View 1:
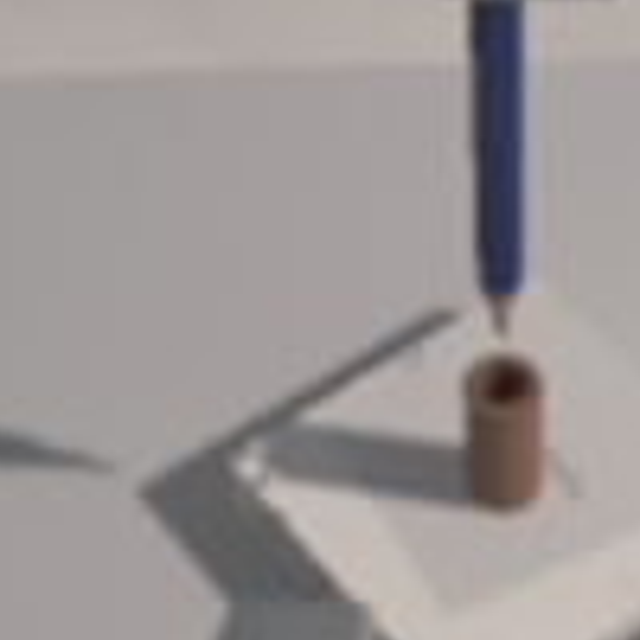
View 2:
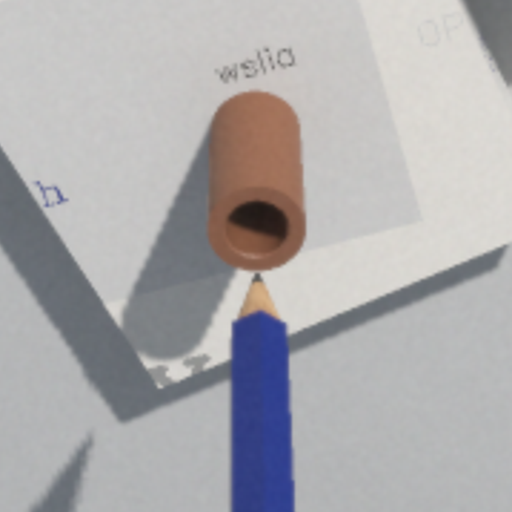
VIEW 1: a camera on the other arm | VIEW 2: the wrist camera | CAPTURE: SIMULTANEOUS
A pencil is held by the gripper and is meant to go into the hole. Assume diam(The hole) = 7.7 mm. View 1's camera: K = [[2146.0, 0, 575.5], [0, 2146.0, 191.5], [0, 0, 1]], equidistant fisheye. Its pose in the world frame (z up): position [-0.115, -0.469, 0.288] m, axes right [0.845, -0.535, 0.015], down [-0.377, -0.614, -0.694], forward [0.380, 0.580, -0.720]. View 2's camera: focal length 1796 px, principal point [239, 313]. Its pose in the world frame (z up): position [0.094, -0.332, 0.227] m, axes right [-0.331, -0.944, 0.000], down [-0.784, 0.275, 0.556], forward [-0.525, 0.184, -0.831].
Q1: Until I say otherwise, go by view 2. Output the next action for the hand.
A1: It's lined up and straight, so slide it straight in.
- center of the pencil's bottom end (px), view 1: [502, 338]
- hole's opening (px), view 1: [502, 383]
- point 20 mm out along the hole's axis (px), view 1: [500, 295]
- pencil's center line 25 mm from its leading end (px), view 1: [499, 221]
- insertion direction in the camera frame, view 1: [-0.01, 0.69, 0.72]
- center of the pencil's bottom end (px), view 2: [257, 275]
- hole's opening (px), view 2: [256, 229]
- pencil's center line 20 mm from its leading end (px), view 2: [259, 375]
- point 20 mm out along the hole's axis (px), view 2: [258, 322]
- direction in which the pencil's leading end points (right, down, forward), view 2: [0.00, -0.56, 0.83]
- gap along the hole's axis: 10 mm
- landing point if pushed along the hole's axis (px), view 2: [256, 229]
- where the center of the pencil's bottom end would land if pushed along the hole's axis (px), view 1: [502, 383]
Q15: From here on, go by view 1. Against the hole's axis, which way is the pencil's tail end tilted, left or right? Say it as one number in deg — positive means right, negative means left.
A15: 0
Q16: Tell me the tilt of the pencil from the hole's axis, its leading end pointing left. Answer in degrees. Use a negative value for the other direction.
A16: 0
